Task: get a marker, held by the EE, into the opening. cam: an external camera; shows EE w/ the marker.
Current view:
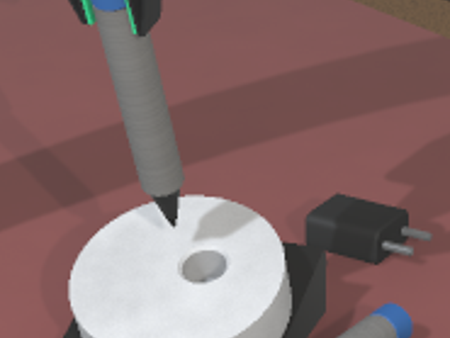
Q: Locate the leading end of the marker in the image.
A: (174, 225)
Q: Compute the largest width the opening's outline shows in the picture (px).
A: 45 px
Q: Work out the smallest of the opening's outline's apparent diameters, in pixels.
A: 32 px
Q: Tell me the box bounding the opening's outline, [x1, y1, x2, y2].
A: [181, 247, 226, 280]
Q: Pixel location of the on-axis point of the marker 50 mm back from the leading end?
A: (152, 141)
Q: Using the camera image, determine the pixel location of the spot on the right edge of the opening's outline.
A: (225, 258)
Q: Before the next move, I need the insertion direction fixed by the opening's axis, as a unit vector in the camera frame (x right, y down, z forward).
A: [0.21, 0.65, 0.73]
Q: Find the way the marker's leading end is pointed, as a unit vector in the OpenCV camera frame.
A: [0.21, 0.65, 0.73]
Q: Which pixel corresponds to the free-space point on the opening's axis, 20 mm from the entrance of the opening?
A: (195, 232)
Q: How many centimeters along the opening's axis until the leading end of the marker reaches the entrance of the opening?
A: 1.49 cm
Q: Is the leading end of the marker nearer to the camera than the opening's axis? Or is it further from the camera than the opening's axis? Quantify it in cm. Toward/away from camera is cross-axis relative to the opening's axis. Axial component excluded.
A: Further, 1.27 cm
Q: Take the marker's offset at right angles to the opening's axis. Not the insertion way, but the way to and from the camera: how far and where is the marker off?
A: 12.7 mm too far from the camera
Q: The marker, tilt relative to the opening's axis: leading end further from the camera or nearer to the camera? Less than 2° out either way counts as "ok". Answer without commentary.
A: ok
